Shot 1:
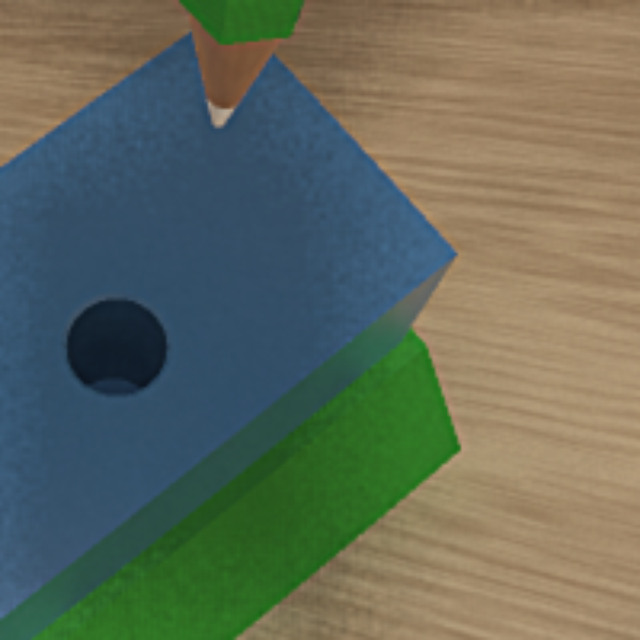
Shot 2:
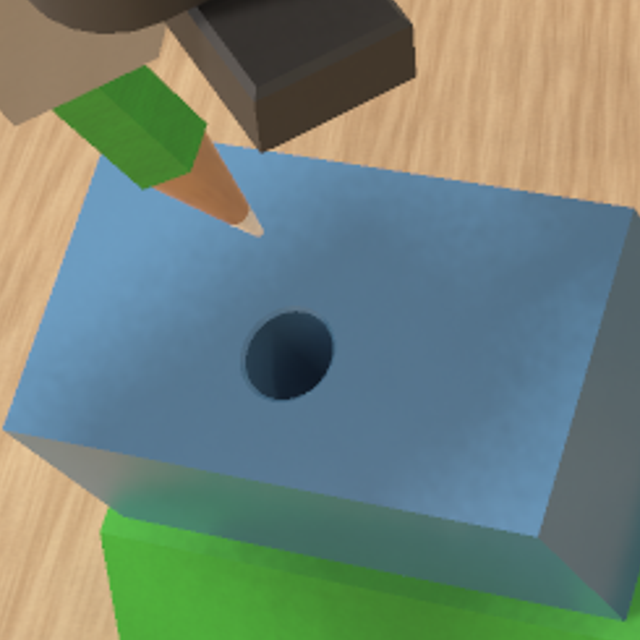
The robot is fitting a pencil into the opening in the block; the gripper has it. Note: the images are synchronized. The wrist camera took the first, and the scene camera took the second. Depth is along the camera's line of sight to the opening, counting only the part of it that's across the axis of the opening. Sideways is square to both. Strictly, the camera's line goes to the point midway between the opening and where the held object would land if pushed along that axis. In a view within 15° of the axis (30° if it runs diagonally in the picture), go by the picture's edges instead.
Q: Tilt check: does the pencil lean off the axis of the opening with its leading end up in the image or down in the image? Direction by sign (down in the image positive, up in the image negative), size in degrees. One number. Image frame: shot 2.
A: -1

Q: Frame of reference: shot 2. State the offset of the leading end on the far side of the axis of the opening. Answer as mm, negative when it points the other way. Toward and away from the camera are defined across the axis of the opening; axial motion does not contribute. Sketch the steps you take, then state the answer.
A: Shot 2: leading end at (258, 232), opening at (287, 353)
Shot 1: leading end at (218, 121), opening at (116, 345)
Let g be the gap along the axis, d the offset away from shot 2's camera, and s the offset downward in shot 2
s ≈ -6.7 mm
In shot 2 it looks 9.8 mm out along the axis: 0.51 g + 0.86 d + 0.02 s = 9.8
In shot 1 it looks 7.0 mm across the axis (right is positive): -0.98 d + 0.21 s = 7.0
Solving: g = 33.9 mm, d = -8.6 mm
So: -8.6
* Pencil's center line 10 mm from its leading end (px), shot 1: (229, 65)
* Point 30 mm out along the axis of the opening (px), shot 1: (122, 233)
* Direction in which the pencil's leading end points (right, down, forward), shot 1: [0.00, 0.23, 0.97]
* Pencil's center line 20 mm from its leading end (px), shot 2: (168, 149)
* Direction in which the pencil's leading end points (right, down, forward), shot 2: [0.30, 0.39, 0.87]
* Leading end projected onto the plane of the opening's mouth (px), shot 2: (384, 356)
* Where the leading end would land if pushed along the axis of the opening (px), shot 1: (192, 267)
